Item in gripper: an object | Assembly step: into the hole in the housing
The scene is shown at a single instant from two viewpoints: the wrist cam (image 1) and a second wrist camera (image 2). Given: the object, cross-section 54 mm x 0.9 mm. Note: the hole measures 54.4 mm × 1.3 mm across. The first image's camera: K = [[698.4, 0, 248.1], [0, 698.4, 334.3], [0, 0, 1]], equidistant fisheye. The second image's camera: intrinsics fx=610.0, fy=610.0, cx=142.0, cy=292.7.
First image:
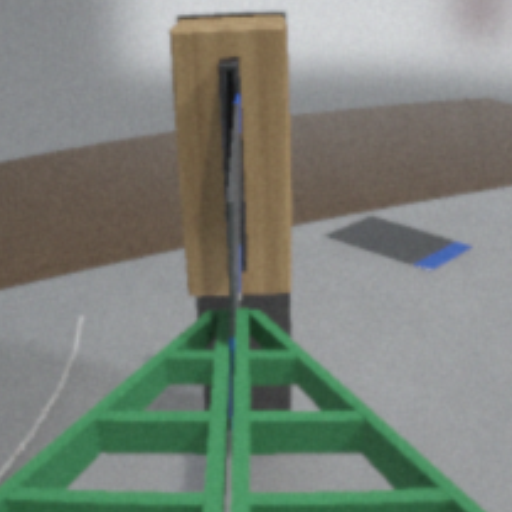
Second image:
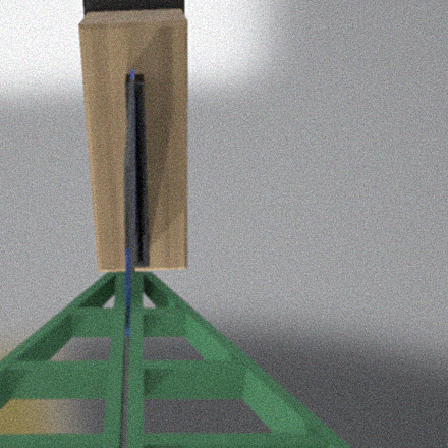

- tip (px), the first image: [238, 193]
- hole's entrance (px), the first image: [233, 172]
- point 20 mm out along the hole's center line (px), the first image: [231, 196]
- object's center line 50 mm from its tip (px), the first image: [235, 270]
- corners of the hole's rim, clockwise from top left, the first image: [226, 75], [231, 75], [239, 262], [235, 263]
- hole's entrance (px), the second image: [138, 182]
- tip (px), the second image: [133, 164]
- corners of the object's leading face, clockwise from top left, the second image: [131, 74], [134, 74], [135, 241], [132, 241]
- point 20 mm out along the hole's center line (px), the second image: [137, 206]
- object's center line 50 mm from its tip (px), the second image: [131, 231]
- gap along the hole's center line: 0.2 mm
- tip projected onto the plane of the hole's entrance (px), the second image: [133, 163]
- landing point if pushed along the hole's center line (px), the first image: [238, 193]
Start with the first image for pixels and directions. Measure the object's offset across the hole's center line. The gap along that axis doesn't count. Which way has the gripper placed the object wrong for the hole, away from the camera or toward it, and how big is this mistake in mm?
Away from the camera, 5.8 mm.
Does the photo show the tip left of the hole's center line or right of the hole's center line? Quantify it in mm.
right, 1.7 mm
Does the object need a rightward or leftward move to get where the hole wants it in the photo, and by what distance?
Leftward, 1.7 mm
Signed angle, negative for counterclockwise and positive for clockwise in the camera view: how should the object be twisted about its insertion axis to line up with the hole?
-2°
